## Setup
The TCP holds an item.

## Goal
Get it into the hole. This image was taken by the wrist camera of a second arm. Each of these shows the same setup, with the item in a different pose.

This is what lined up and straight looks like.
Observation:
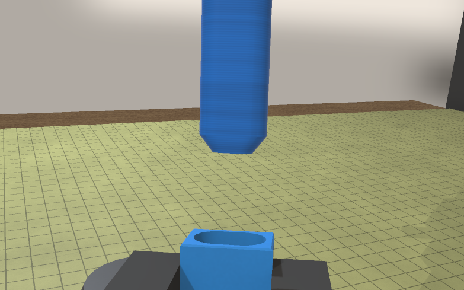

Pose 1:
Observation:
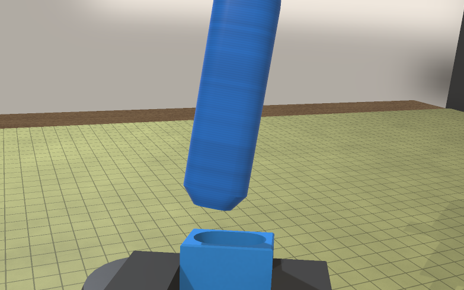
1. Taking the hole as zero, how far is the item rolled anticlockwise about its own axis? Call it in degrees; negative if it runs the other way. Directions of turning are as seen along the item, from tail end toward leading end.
-3.9

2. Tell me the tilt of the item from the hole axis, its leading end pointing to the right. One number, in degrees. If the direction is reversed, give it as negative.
-8.2

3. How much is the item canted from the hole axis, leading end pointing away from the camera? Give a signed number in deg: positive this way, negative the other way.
-1.3
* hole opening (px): (229,237)

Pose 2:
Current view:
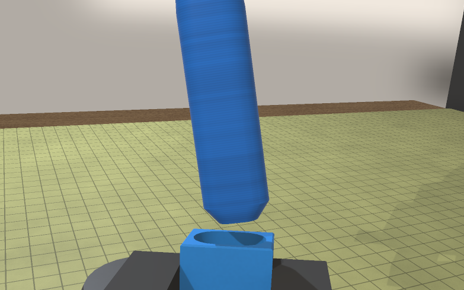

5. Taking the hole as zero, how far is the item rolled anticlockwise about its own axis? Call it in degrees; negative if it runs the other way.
-0.4

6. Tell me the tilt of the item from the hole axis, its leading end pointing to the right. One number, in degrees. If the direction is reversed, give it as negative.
9.2

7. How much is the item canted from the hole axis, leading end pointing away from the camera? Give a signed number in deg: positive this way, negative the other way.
-1.0
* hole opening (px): (229,237)

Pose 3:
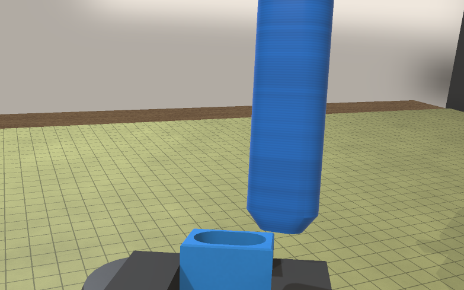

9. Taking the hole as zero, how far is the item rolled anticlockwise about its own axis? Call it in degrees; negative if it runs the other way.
-16.2

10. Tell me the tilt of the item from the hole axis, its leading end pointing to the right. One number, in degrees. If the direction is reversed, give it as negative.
-1.2

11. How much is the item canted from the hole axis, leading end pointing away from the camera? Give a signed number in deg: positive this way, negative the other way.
-1.3
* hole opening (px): (229,237)

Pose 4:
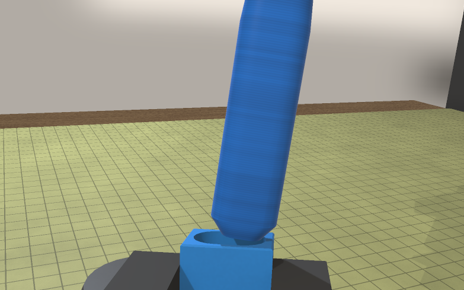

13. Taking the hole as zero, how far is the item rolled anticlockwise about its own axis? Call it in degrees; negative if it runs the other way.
3.5

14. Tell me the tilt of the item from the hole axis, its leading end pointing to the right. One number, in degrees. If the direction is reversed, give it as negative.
-7.1

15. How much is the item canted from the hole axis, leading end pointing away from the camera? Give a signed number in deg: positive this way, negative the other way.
2.6
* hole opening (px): (229,237)
